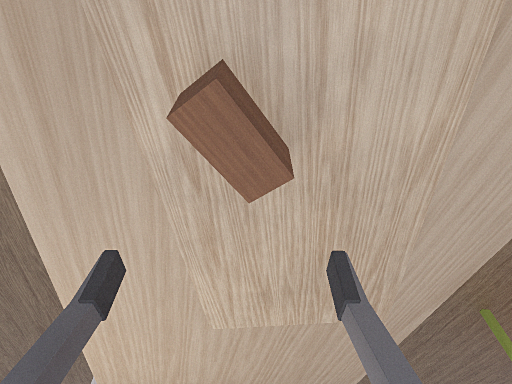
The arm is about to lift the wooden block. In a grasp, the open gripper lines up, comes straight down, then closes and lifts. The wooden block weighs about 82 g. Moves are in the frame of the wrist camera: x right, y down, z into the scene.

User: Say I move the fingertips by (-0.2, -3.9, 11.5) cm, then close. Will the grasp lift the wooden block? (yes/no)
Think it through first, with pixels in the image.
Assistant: Open fingertips: (186, 177) and (289, 177)
Their height above the table: 1.5 cm
Way in: clear.
The fingers overlap it by 2.7 cm from their tips.
They meet a corner or a slope.
That's too steep for friction to hold.
Answer: no

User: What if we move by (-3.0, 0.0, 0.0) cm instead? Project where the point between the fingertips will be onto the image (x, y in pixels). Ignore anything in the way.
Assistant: (153, 260)

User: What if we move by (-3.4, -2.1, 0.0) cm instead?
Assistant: (141, 207)
